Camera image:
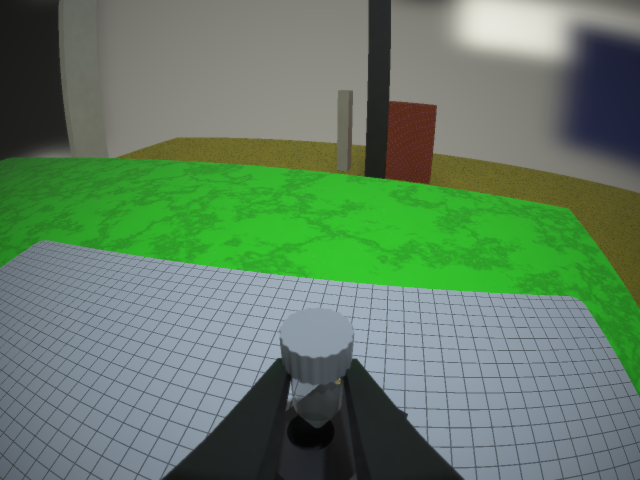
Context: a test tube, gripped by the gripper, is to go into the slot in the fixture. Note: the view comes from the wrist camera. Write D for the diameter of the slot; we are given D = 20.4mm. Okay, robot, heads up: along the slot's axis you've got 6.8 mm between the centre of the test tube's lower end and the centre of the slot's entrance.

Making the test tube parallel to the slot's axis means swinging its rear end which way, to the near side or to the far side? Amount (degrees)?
0°

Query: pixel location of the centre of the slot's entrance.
(310, 431)

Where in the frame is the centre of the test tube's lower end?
(317, 423)

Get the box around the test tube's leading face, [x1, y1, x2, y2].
[311, 419, 323, 427]

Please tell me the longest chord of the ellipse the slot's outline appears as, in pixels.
48 px

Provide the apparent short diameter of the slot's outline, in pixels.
39 px

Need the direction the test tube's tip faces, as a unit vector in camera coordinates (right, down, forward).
[0.00, 0.90, 0.44]

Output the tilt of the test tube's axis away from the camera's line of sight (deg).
32°

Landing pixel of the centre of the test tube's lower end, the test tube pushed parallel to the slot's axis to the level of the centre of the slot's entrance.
(317, 431)
